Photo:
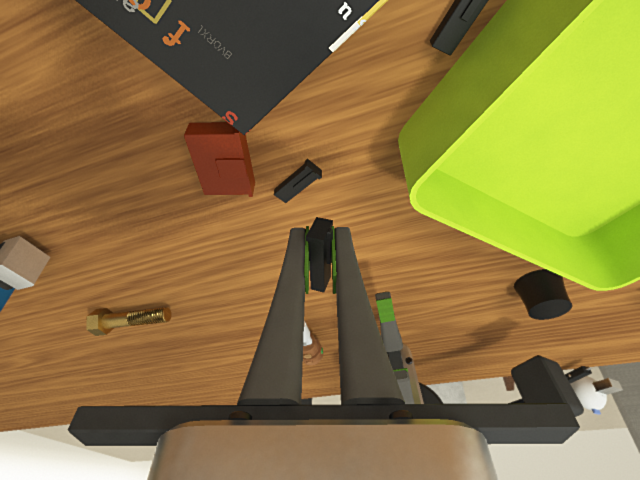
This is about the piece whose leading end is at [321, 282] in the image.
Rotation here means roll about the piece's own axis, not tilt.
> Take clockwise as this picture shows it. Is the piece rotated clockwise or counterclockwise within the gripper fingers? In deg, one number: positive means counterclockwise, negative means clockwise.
-19
